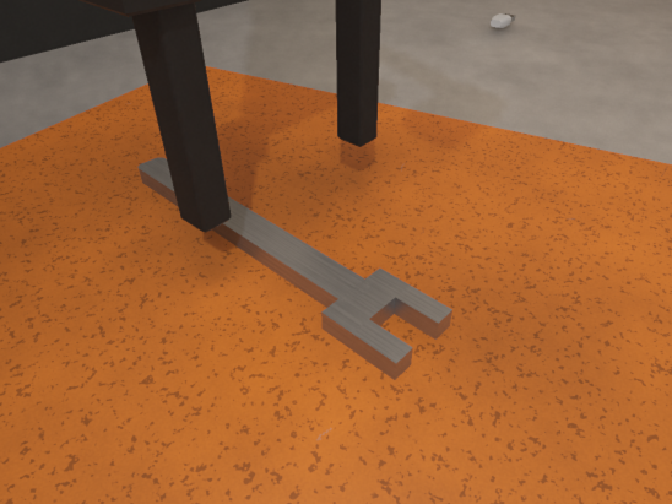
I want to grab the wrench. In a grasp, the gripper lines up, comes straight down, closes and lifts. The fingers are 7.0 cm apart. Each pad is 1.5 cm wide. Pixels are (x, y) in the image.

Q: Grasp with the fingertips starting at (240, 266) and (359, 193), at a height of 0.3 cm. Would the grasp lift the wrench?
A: Yes.
